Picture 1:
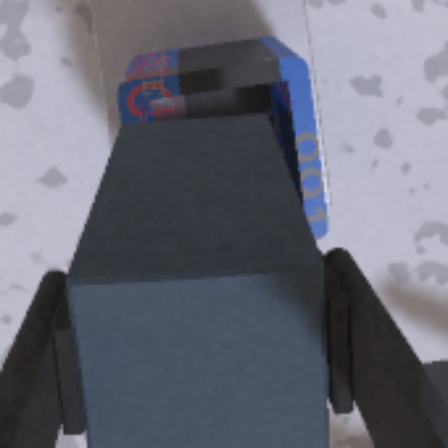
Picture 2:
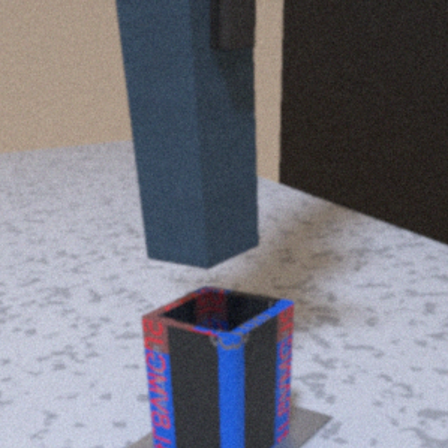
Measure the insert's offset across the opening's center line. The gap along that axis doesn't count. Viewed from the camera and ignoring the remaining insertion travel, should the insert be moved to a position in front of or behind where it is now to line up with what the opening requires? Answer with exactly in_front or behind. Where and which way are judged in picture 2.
in_front
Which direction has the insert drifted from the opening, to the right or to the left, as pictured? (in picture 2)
It has drifted to the left.
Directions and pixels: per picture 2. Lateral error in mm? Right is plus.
-4 mm
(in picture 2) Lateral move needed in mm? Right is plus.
4 mm
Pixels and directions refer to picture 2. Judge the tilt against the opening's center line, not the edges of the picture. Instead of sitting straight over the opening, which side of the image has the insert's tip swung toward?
Right
